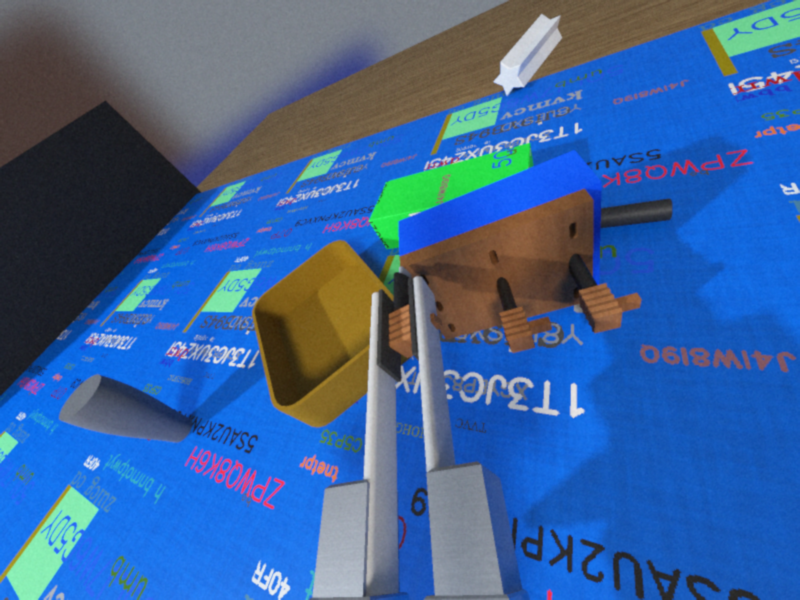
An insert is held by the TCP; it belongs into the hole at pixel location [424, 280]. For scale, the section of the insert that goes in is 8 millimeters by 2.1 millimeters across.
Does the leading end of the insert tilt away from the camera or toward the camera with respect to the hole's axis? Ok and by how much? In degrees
2° toward
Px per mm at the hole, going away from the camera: 1.5
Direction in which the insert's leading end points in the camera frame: [-0.03, -0.77, 0.63]

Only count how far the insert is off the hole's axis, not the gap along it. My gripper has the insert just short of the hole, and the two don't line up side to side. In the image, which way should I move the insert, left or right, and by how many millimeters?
Right, 8.5 mm

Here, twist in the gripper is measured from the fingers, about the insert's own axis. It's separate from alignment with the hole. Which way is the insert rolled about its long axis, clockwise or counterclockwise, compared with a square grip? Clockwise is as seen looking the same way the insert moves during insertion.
Counterclockwise
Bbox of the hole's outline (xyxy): [418, 274, 429, 286]

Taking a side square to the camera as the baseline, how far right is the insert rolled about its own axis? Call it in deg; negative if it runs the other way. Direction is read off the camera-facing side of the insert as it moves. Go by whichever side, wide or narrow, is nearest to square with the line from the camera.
-35
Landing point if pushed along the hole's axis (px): (405, 268)

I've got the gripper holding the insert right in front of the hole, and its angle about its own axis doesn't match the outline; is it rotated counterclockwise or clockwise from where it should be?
It's rotated 13° counterclockwise from where it should be.

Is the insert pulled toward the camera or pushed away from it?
pulled

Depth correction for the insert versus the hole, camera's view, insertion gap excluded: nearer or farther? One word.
farther
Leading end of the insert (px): (405, 271)

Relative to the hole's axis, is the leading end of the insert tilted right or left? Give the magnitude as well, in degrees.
0°
